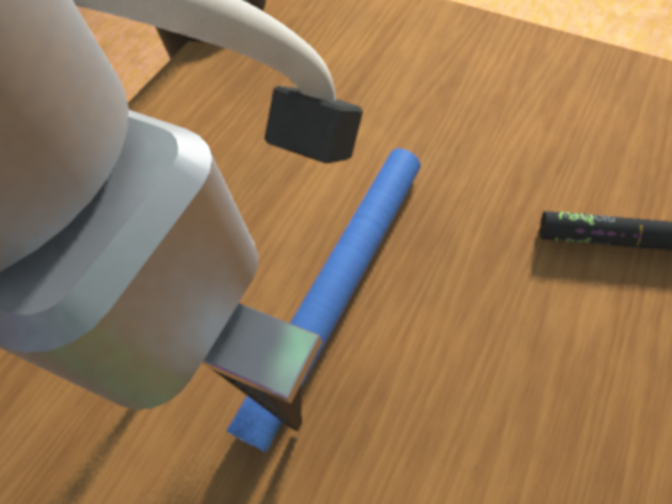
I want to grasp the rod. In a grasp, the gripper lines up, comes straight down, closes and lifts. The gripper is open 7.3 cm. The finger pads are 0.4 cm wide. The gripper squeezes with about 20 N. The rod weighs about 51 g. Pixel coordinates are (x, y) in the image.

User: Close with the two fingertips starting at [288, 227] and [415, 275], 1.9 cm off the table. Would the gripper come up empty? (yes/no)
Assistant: yes
